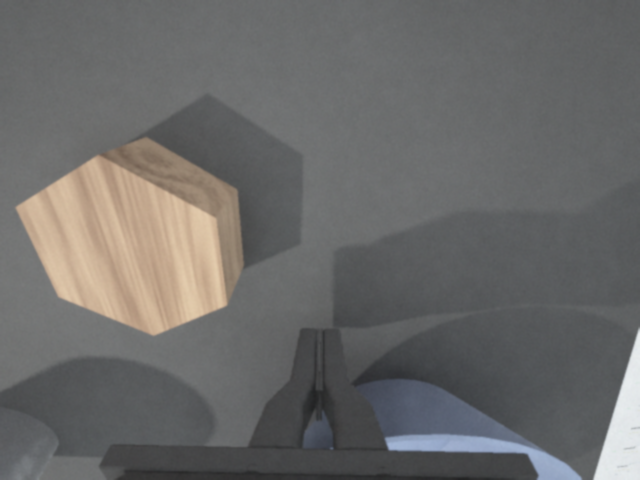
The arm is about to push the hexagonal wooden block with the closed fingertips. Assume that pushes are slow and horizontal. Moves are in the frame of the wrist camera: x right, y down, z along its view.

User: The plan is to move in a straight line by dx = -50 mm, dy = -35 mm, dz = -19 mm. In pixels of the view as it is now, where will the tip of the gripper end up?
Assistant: [184, 265]

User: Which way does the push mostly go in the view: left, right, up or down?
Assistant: left

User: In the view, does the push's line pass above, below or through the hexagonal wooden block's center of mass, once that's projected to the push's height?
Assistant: Through it

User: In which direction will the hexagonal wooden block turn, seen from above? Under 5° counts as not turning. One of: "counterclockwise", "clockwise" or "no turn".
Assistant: no turn
